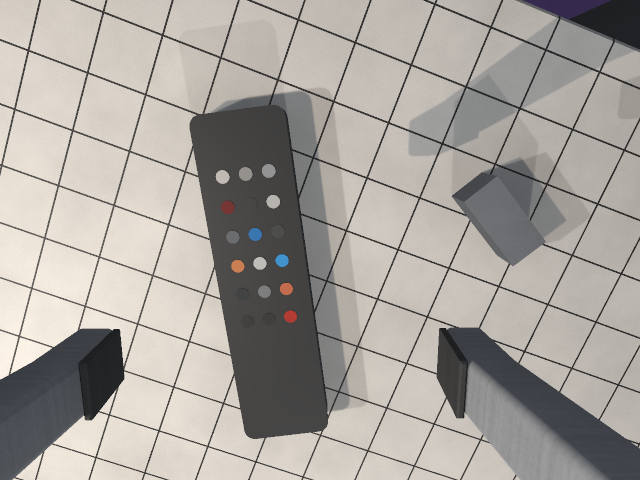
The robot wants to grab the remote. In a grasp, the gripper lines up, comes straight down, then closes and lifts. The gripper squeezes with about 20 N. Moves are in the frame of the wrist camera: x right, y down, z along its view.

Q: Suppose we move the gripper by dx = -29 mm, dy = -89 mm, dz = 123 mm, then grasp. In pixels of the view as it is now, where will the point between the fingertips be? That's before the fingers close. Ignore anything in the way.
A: [244, 127]

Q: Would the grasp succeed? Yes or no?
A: Yes
